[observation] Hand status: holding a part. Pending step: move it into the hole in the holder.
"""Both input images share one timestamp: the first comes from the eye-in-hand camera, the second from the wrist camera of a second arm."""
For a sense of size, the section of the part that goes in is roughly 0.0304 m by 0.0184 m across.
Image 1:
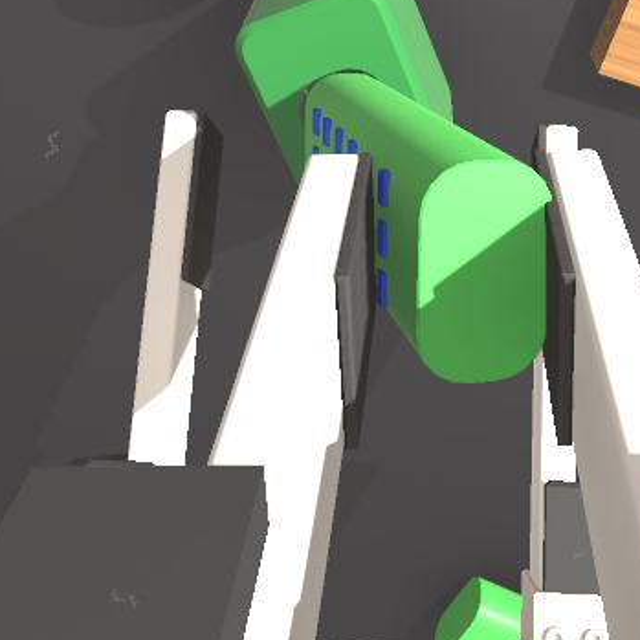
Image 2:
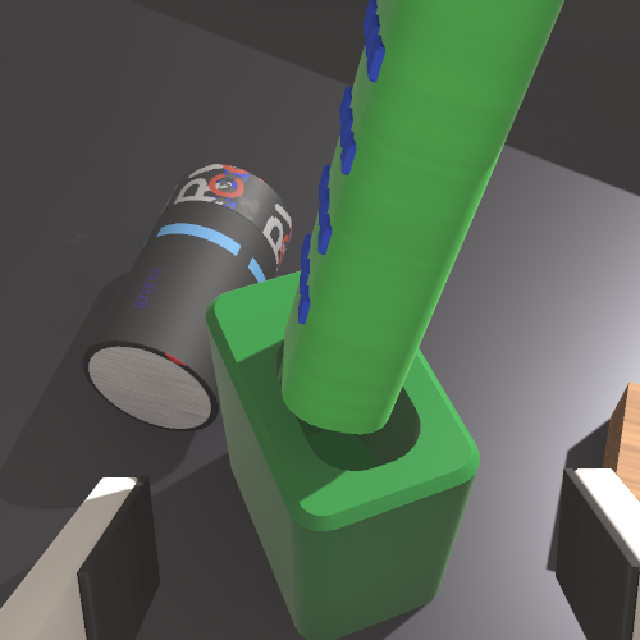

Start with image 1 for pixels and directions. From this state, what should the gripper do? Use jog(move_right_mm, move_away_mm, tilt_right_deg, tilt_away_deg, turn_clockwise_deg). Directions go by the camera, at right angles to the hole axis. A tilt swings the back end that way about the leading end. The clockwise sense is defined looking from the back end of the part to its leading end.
jog(2.1, 0.5, -12, 16, -24)

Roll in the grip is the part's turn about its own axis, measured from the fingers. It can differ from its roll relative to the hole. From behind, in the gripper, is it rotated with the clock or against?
with

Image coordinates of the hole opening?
[357, 137]

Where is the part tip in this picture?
[346, 142]

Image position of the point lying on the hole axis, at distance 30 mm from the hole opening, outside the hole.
[349, 199]

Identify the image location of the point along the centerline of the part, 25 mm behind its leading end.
[371, 165]

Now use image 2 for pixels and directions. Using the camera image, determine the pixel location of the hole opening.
[345, 392]

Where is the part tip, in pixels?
[335, 372]

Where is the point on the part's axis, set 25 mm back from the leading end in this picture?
[378, 246]

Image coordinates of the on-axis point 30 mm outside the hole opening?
[352, 269]

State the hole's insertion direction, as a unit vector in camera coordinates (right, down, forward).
[-0.02, 0.53, 0.85]

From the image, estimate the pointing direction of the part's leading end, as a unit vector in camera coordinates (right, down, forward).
[-0.26, 0.69, 0.67]

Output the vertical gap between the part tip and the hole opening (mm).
5 mm

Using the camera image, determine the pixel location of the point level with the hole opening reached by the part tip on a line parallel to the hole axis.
[334, 389]

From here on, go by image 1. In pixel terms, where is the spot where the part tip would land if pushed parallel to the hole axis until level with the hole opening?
[348, 134]

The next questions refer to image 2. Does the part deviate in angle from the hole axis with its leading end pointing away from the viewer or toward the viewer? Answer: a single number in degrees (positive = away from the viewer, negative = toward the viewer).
-14
